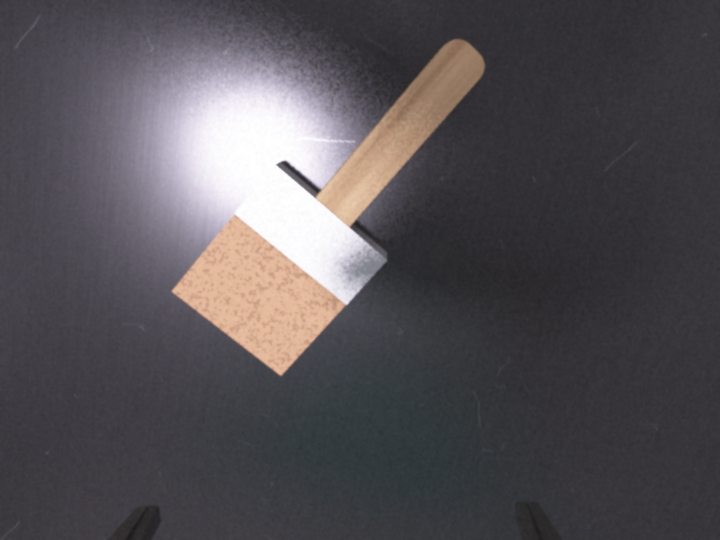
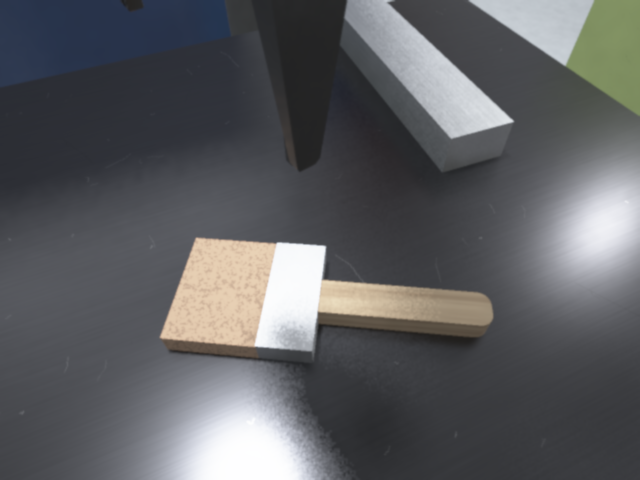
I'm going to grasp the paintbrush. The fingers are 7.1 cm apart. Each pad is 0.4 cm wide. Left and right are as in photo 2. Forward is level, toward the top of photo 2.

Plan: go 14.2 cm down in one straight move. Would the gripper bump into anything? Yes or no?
Yes
